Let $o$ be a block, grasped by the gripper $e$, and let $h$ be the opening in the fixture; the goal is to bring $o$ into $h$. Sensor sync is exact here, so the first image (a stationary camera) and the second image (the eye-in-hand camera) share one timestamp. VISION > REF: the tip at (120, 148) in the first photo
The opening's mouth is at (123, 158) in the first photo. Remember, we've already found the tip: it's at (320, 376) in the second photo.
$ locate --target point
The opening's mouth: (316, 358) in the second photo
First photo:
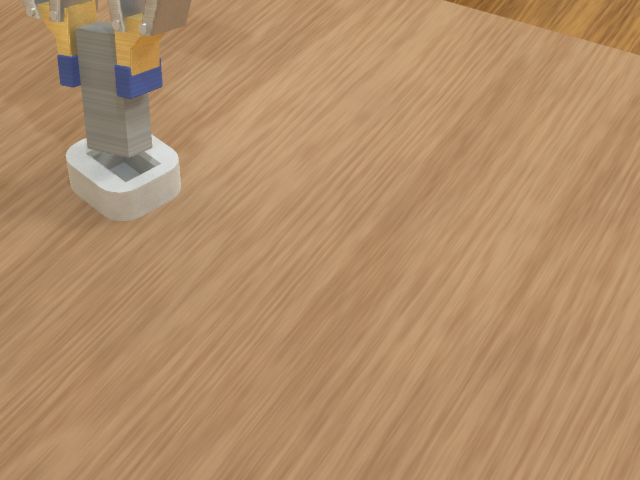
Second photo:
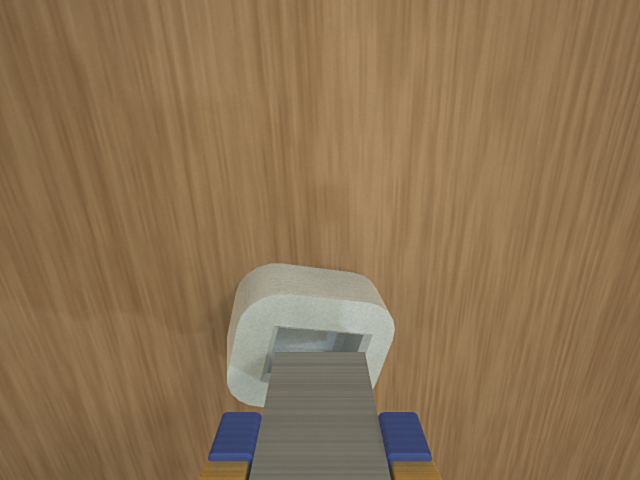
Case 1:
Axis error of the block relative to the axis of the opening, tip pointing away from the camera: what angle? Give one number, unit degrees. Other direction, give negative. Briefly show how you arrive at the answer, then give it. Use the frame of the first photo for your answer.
If it were straight, the block would be seen about 54° from end-on
It's seen about 71° from end-on
Its rear end leans 71 - 54 = 17° away from the camera, so its tip points toward the camera
So: -17
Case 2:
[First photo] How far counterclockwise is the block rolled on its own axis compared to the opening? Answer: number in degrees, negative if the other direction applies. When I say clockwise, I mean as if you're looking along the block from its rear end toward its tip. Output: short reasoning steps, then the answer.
Across its tip, its midline runs from (100, 144) to (140, 153)
Matched to the opening, that would run from (104, 142) to (135, 154)
So it's rolled about 13° counterclockwise
So: +13
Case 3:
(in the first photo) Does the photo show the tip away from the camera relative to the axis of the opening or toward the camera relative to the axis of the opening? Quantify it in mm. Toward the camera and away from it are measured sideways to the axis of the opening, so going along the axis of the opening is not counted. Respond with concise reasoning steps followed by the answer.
The first photo: tip at (120, 148), opening at (123, 158)
The second photo: tip at (320, 376), opening at (316, 358)
Let g be the gap along the axis, d the offset away from the first photo's camera, and s the offset to the right in the first photo
s ≈ -0.9 mm
In the first photo it looks 4.8 mm out along the axis: 0.8 g + 0.6 d = 4.8
In the second photo it looks 5.3 mm out along the axis: 0.68 g - 0.62 d - 0.4 s = 5.3
Solving: g = 6.6 mm, d = -0.8 mm
So: toward, 0.8 mm
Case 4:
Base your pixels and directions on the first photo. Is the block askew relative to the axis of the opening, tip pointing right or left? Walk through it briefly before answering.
Tip at (120, 148)
50 mm back along its center line: (110, 44)
If it were straight, that would be at (108, 58)
The difference has a component of 3.9 px right
At about 2.25 px/mm, that's 3.9 / 2.25 = 1.7 mm
Its rear end leans asin(1.7 / 50) = 2° that way, so its tip points left
So: left
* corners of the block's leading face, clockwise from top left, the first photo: (89, 148), (111, 139), (151, 148), (128, 158)
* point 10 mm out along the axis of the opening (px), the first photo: (121, 141)
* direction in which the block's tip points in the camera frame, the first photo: [0.02, 0.91, 0.41]
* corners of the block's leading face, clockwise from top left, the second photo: (277, 352), (362, 352), (361, 399), (278, 399)
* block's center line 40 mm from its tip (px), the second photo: (320, 475)
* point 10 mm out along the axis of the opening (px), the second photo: (322, 381)
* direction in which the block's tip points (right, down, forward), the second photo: [0.00, -0.23, 0.97]
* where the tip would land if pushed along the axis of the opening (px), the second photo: (316, 361)
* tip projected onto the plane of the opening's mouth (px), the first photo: (121, 159)
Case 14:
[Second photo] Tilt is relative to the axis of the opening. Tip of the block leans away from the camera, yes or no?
Yes
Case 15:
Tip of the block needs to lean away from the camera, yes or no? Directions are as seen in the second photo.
No
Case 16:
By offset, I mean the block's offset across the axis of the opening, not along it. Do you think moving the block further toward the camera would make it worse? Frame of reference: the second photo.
No
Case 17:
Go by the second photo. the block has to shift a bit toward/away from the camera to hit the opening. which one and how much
toward, 1.2 mm
